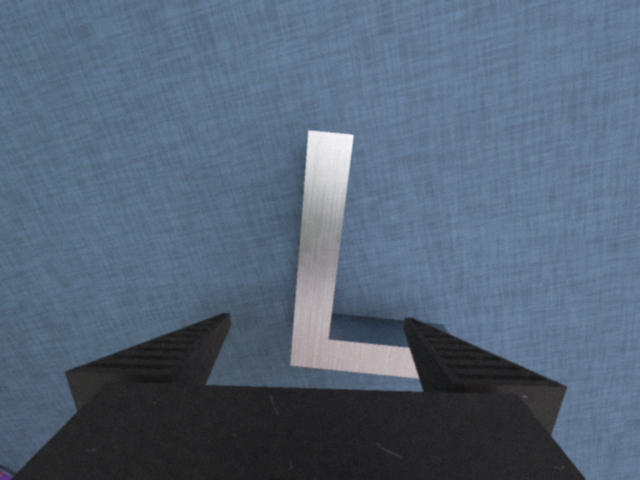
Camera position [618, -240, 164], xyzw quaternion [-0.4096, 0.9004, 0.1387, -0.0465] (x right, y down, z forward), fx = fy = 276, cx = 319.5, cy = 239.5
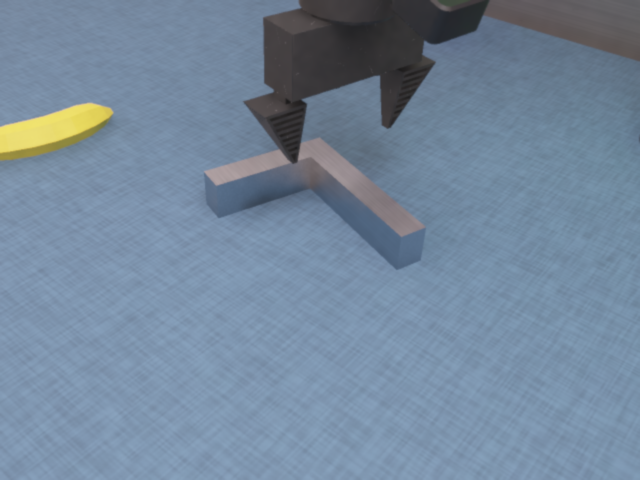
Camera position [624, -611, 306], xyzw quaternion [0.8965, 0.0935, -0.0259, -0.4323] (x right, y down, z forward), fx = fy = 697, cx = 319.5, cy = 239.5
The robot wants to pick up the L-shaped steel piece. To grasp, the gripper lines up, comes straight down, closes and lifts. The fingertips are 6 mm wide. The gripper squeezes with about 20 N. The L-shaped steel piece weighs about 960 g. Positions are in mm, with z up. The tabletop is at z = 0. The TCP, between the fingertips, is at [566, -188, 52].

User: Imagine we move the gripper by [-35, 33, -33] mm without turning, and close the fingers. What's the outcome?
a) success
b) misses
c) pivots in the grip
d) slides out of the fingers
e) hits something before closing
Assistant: e

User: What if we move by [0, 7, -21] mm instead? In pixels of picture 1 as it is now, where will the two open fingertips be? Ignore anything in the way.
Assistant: [234, 305] and [382, 308]

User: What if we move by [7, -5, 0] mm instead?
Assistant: [225, 302] and [402, 306]
